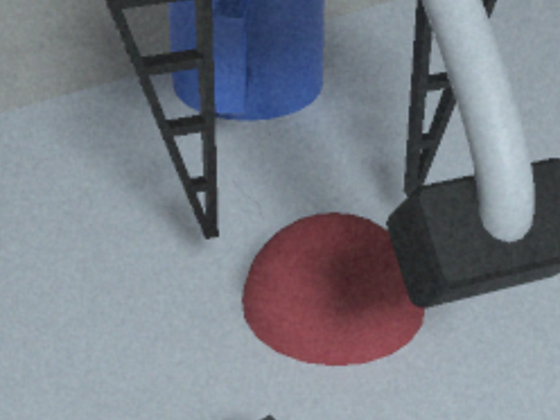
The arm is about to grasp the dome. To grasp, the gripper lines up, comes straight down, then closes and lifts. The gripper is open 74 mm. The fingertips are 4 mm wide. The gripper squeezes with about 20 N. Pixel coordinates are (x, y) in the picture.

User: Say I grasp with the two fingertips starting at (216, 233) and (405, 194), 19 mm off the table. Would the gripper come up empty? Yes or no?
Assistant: Yes
